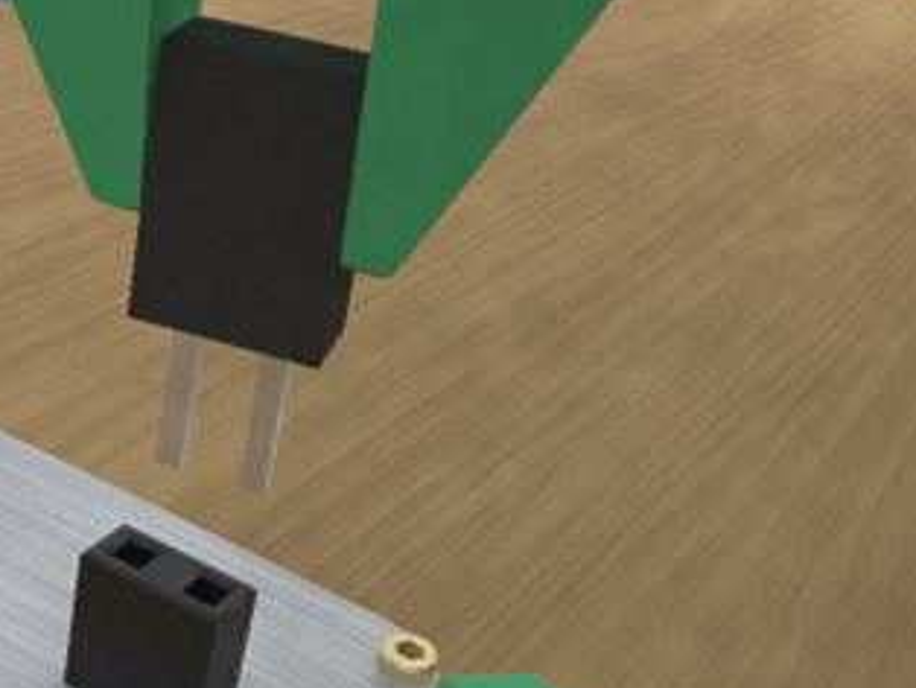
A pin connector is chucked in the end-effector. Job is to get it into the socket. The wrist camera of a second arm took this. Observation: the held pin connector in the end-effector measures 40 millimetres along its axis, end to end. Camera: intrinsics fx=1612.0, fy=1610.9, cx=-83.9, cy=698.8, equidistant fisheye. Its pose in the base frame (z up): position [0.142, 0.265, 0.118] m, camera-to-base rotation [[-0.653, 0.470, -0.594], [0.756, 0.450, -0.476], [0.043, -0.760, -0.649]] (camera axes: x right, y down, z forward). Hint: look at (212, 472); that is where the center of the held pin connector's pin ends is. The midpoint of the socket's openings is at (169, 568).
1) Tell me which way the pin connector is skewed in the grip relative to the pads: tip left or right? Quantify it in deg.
1° right
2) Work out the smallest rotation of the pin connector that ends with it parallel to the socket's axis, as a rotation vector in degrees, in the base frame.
[-1, 2, 0]
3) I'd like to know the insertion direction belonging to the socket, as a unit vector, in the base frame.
[0.00, 0.00, -1.00]
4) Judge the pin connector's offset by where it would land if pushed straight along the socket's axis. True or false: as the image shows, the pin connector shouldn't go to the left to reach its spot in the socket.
False
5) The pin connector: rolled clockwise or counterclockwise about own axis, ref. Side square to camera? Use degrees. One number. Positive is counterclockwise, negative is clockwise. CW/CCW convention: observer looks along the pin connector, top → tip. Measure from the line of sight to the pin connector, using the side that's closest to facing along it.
-13
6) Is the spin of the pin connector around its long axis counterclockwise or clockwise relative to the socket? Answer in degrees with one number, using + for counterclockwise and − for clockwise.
14
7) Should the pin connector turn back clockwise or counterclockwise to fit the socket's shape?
clockwise
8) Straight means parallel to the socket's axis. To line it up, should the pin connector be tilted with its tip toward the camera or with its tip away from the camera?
Tilt it 2° with its tip away from the camera.
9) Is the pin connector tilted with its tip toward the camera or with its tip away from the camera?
It's tilted 2° with its tip toward the camera.
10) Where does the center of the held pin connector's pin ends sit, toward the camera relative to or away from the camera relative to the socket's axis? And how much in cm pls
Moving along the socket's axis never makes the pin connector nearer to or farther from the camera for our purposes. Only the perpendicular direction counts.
0.42 cm away
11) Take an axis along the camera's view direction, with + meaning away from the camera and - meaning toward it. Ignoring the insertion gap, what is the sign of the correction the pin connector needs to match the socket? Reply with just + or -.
-
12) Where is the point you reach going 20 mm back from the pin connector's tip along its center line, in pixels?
(245, 270)
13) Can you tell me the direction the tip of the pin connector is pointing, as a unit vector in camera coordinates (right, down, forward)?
[-0.05, 0.78, 0.62]
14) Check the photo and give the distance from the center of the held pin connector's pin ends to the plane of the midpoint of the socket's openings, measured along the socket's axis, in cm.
0.83
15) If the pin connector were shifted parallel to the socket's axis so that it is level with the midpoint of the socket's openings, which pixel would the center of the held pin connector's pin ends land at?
(198, 548)
